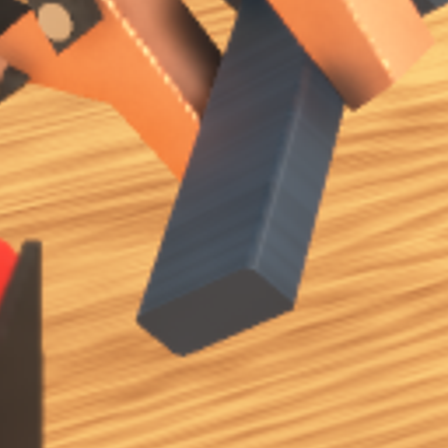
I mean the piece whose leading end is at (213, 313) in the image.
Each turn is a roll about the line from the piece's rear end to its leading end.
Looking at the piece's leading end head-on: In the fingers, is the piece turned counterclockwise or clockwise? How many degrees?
clockwise, 6°
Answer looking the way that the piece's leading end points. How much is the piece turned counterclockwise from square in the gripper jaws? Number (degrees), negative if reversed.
6
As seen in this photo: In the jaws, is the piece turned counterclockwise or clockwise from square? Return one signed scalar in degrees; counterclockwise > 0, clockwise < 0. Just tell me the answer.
-6
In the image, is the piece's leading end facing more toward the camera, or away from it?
toward
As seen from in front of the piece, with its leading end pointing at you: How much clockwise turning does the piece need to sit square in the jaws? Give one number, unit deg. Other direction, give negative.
-6
